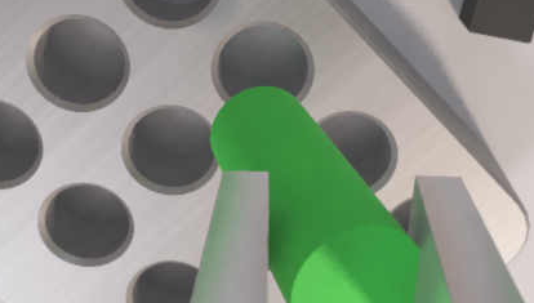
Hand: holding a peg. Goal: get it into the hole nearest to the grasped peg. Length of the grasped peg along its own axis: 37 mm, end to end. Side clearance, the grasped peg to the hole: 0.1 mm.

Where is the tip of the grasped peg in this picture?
(259,132)
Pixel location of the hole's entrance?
(262,70)
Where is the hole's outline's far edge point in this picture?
(261,112)
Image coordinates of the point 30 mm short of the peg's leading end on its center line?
(333,248)
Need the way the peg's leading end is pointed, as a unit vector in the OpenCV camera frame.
[-0.29, -0.34, 0.89]
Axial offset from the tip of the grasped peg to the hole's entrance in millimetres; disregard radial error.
16.0 mm
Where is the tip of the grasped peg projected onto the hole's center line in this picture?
(261,109)
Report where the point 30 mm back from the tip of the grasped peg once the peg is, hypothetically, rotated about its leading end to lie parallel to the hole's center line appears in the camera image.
(254,249)
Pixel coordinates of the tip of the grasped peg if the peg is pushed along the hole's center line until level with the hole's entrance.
(261,92)
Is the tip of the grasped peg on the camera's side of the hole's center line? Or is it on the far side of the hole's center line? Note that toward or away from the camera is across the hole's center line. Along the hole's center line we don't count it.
far side
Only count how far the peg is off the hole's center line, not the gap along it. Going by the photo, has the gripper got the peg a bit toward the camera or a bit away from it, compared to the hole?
A bit away from the camera, 3.7 mm.
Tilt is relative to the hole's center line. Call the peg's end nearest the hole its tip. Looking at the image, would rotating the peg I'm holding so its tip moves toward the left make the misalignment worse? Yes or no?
Yes
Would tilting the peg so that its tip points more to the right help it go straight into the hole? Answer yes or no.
yes
